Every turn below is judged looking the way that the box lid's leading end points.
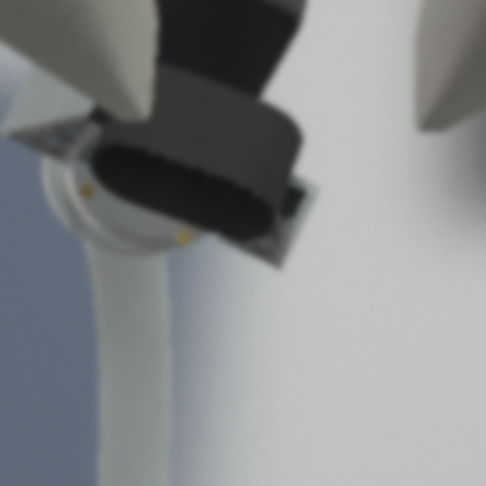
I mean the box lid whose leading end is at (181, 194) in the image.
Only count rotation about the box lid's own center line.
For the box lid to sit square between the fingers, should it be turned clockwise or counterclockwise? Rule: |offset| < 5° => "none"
Counterclockwise
